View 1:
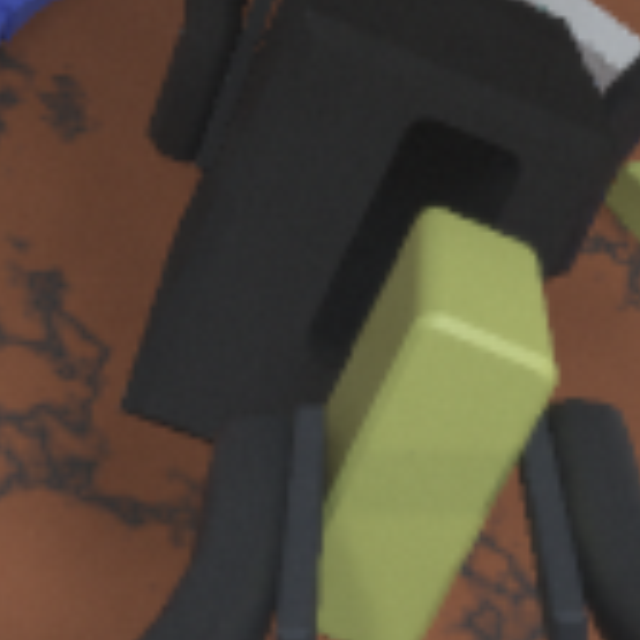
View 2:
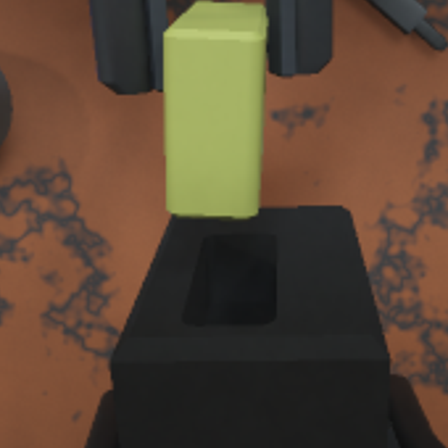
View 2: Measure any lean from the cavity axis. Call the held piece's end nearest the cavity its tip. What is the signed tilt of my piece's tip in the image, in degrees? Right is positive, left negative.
-4°
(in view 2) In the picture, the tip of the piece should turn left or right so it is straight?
right
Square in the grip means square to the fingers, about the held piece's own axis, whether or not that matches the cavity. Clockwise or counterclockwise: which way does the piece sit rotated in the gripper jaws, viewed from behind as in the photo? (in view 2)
Clockwise
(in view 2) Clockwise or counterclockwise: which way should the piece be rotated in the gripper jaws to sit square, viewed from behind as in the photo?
Counterclockwise
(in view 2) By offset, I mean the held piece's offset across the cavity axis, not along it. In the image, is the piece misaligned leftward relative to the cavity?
Yes
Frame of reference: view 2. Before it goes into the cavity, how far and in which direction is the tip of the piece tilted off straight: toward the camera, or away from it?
3° away from the camera
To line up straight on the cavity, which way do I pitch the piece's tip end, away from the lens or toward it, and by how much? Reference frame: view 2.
Toward the lens, 3°
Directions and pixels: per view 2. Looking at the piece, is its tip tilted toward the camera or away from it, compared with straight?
away
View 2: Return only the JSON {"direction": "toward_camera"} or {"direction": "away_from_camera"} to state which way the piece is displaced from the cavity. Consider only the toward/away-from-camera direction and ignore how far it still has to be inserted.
{"direction": "away_from_camera"}
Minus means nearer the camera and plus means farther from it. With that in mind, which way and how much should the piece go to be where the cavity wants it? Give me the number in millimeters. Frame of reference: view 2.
-2.9 mm
